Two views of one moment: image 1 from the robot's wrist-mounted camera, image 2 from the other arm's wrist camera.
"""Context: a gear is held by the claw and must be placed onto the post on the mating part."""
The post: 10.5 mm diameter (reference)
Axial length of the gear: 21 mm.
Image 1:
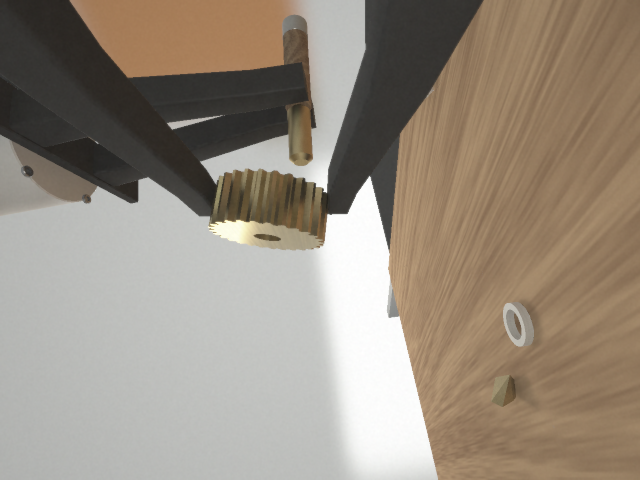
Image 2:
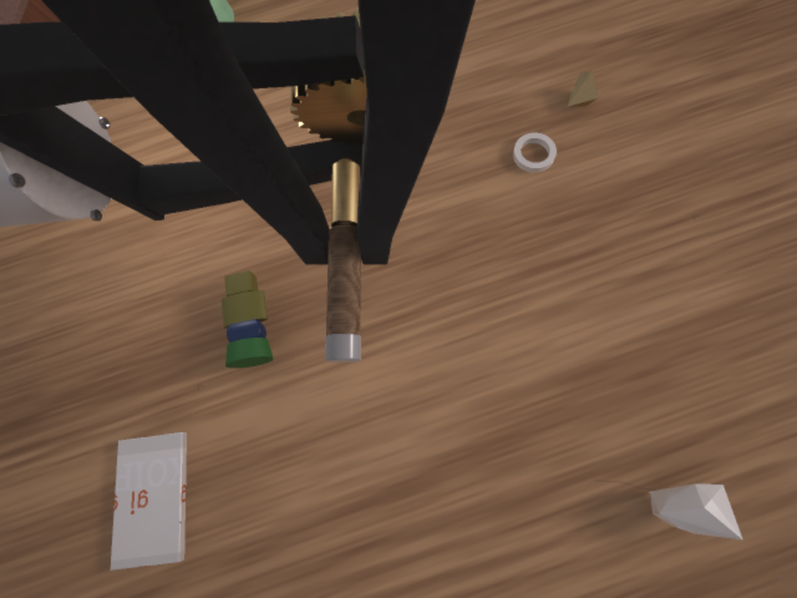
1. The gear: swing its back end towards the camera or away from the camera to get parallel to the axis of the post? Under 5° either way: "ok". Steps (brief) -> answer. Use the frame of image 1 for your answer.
Leading end at (274, 192)
20 mm back along its center line: (267, 234)
If it were straight, that would be at (275, 234)
The difference has a component of 0.7 px away from the camera
At about 0.65 px/mm, that's 0.7 / 0.65 = 1.1 mm
Its back end leans asin(1.1 / 20) = 3° that way, so its leading end points towards the camera
=> ok
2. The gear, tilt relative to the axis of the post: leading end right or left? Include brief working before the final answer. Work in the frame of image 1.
Leading end at (274, 192)
20 mm back along its center line: (267, 234)
If it were straight, that would be at (275, 234)
The difference has a component of 7.3 px left
At about 2.26 px/mm, that's 7.3 / 2.26 = 3.2 mm
Its back end leans asin(3.2 / 20) = 9° that way, so its leading end points right
=> right
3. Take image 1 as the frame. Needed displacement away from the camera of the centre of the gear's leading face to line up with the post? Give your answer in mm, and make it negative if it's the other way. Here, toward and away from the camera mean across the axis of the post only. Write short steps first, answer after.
Image 1: leading end at (274, 192), post at (301, 162)
Image 2: leading end at (363, 118), post at (346, 163)
Let g be the gap along the axis, d the offset away from image 1's camera, and s the offset to the right in image 1
s ≈ -12.7 mm
In image 1 it looks 13.0 mm out along the axis: 0.88 g + 0.47 d + 0.02 s = 13.0
In image 2 it looks 6.0 mm across the axis (right is positive): 0.94 d + 0.33 s = 6.0
Solving: g = 9.3 mm, d = 10.8 mm
=> -10.8
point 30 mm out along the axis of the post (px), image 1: (304, 227)
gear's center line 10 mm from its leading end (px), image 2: (364, 91)
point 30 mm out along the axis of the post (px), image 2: (347, 95)
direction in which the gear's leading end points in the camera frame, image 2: [0.00, 1.00, -0.05]
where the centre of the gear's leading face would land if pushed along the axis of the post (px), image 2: (363, 141)
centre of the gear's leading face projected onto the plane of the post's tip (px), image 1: (273, 174)
